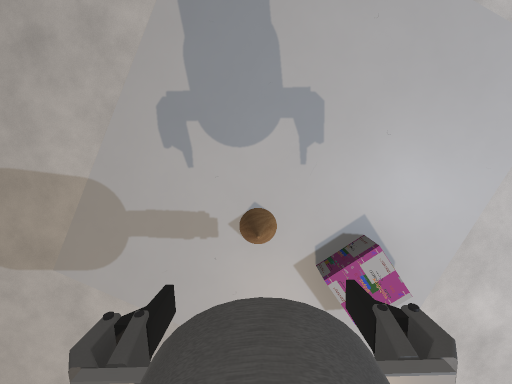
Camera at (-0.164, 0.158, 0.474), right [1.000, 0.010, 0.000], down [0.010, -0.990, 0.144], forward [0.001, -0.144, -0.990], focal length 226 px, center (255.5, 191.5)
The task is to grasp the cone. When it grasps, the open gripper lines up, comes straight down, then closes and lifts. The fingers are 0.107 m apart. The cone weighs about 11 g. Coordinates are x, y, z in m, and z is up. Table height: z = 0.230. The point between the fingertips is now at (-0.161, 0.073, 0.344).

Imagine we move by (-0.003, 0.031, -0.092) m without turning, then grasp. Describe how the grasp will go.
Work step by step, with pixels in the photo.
Open fingertips: (203, 215) and (309, 211)
Their height above the table: 0.022 m
Way in: clear.
Between the pads: nothing. They close 0.001 m to the side of it.
Answer: The fingers miss it, and close on air.
